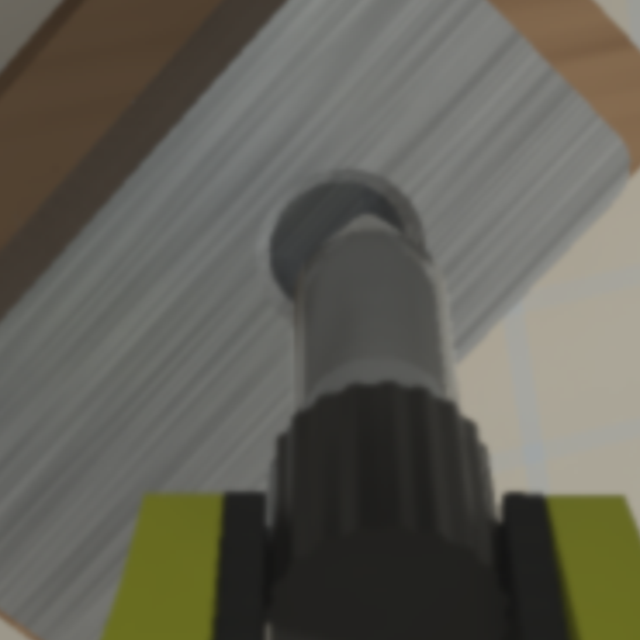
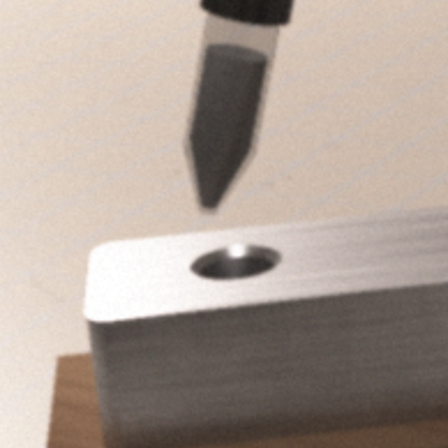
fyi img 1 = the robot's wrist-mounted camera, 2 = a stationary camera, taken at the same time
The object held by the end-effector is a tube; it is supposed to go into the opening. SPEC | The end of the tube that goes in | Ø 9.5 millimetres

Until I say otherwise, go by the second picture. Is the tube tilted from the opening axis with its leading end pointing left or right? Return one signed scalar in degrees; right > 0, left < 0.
-17
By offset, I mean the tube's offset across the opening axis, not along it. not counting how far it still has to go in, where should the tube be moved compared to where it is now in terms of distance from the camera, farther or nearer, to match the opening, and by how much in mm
farther, 3 mm
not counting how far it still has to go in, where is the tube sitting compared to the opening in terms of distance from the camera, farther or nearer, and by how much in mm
nearer, 3 mm
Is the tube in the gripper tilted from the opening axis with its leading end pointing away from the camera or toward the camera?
Toward
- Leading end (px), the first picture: [366, 230]
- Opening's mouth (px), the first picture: [341, 254]
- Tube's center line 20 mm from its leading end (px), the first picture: [375, 400]
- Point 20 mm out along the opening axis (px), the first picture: [401, 340]
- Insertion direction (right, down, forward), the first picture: [-0.17, -0.38, 0.91]
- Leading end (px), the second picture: [207, 212]
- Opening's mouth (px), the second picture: [235, 262]
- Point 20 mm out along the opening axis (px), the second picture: [218, 119]
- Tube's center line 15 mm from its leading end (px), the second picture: [228, 102]
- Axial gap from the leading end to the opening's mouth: 8 mm
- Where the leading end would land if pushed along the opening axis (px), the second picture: [214, 272]
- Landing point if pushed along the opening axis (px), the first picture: [343, 200]
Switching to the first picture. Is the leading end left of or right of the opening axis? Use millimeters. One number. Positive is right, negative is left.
0
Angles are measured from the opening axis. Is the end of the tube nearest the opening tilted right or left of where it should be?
right
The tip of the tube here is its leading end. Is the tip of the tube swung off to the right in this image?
Yes.
